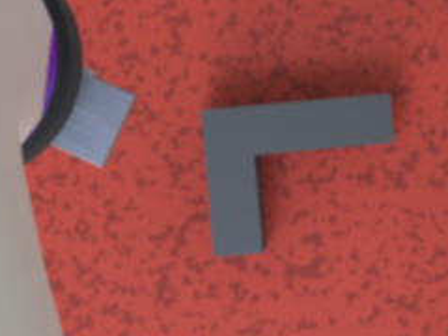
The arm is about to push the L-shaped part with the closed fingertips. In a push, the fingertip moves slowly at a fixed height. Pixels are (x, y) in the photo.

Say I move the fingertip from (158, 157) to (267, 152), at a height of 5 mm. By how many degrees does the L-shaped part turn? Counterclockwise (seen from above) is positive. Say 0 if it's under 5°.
0
